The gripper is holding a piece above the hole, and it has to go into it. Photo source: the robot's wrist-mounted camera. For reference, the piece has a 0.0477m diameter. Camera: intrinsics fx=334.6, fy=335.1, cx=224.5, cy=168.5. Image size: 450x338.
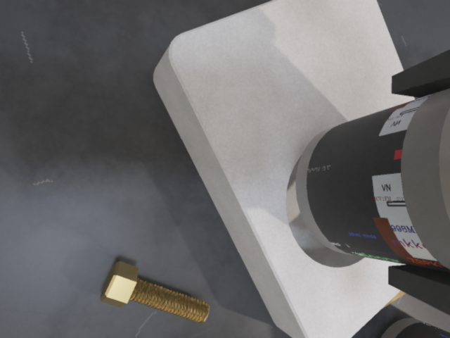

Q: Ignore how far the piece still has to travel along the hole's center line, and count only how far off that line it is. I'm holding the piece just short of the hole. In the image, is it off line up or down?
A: up
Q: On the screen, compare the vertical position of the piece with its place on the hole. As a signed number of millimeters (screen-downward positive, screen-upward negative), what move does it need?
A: +5.0 mm
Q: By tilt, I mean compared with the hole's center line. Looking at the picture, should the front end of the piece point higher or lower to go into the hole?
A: higher
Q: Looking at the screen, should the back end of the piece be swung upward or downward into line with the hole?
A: downward
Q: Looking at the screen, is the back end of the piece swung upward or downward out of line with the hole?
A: upward
